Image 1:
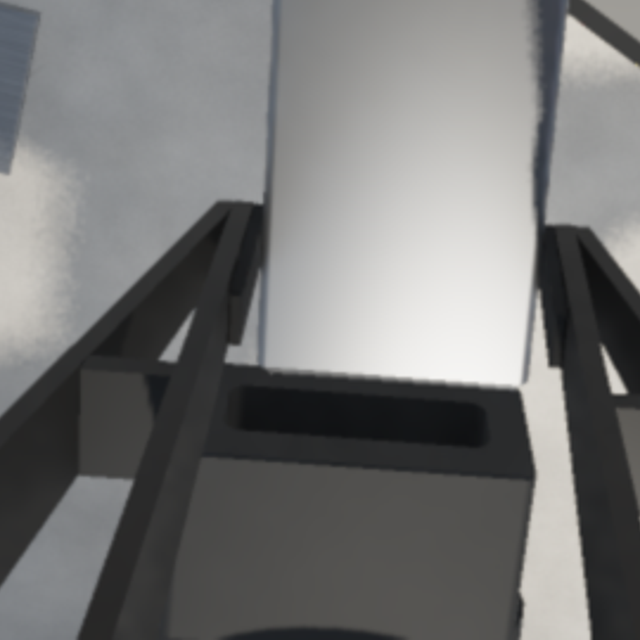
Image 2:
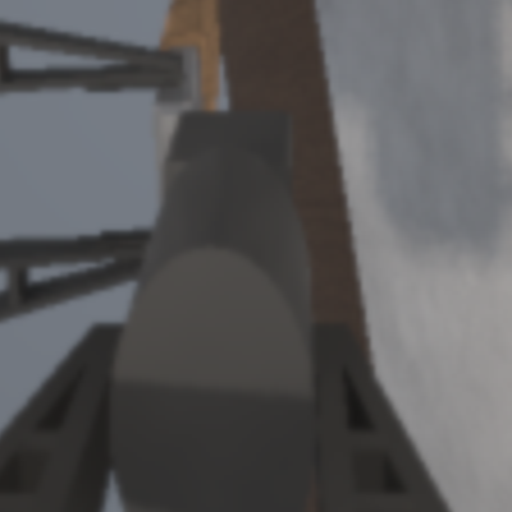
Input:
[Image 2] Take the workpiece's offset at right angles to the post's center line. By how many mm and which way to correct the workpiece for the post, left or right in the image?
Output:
9.3 mm left
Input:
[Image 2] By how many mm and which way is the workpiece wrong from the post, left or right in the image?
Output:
9.3 mm right
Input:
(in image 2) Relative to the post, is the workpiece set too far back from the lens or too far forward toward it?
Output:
Too far back from the lens, 2.0 mm.
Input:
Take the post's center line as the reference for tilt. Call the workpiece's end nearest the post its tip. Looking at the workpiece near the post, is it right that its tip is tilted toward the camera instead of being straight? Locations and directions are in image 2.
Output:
Yes
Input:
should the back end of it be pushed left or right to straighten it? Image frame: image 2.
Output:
right
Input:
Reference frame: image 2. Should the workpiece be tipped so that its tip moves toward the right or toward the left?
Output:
Its tip should move toward the left.
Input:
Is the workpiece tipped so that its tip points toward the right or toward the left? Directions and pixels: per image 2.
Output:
Its tip points toward the right.
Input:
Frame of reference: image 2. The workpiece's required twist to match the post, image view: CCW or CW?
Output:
CCW
